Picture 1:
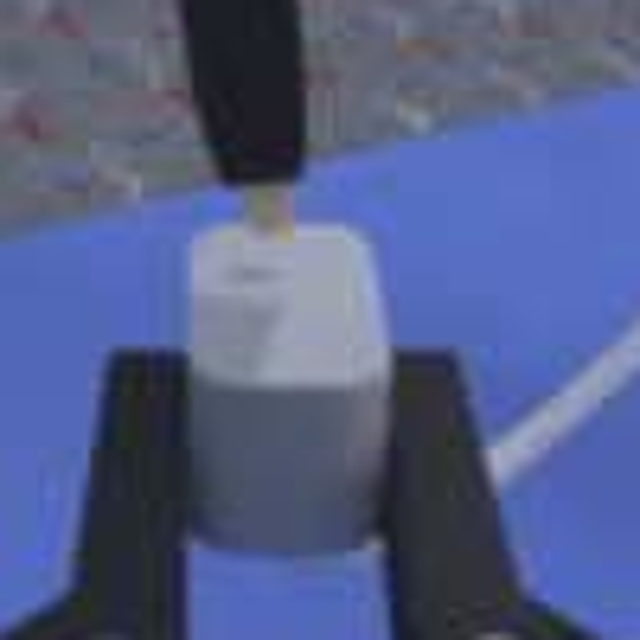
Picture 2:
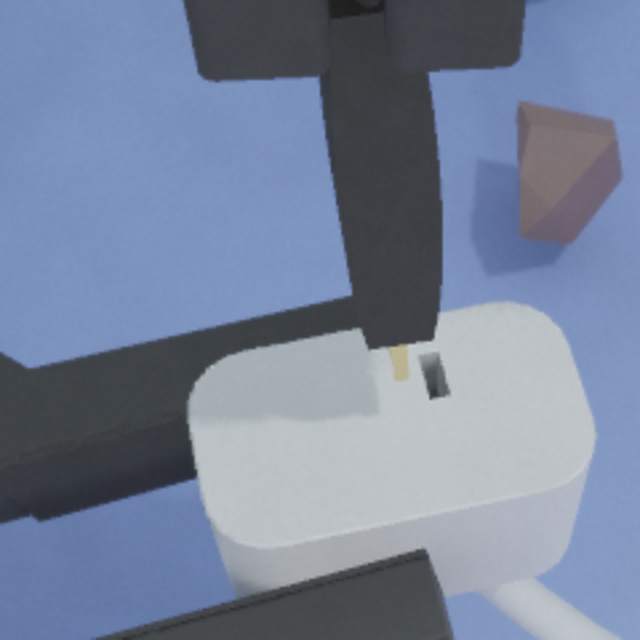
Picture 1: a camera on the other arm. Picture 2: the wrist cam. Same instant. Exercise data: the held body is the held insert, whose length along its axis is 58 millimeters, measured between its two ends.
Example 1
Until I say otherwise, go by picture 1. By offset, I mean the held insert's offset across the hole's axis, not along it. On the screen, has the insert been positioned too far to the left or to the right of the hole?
It has been positioned too far to the right.
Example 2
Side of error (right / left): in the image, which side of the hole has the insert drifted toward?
Right
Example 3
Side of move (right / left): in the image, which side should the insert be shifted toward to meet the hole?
Left
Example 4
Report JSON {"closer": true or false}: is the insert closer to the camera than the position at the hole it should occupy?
{"closer": true}
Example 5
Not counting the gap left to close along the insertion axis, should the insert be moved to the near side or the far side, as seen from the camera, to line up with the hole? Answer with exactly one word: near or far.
far
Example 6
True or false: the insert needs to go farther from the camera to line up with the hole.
True
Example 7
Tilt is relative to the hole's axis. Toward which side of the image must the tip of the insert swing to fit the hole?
Left
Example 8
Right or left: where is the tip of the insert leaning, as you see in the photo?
right
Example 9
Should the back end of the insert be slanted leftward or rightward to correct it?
It should be slanted rightward.
